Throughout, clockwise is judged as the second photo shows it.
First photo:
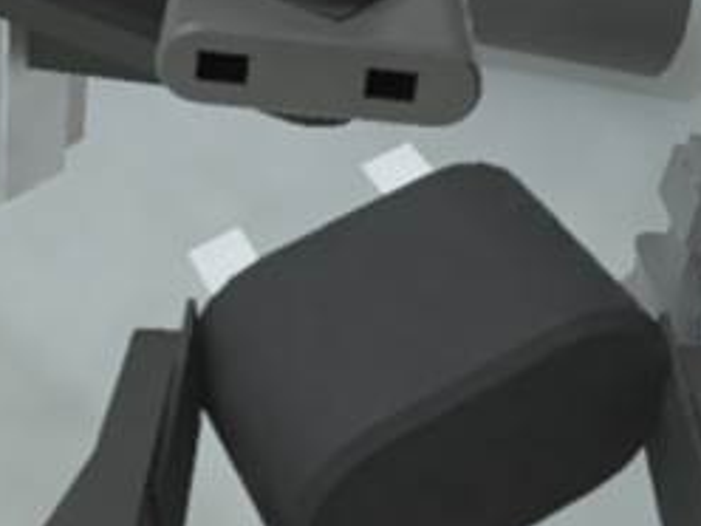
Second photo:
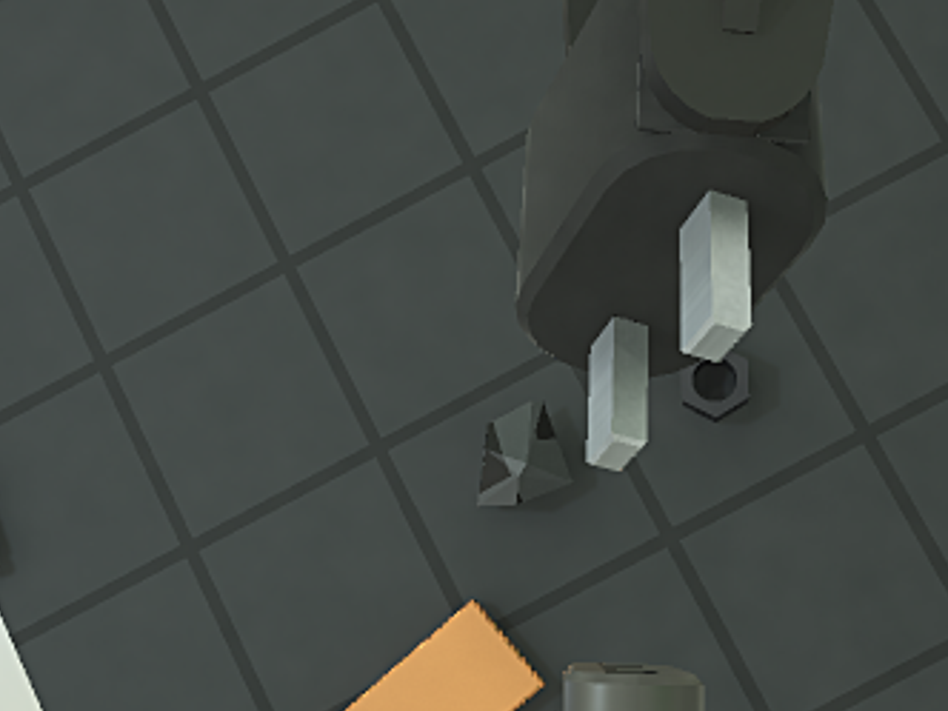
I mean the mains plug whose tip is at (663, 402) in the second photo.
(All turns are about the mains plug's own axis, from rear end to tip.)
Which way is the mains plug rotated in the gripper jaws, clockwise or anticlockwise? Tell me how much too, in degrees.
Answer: clockwise, 14.6 degrees
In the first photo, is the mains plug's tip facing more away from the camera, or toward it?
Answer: away
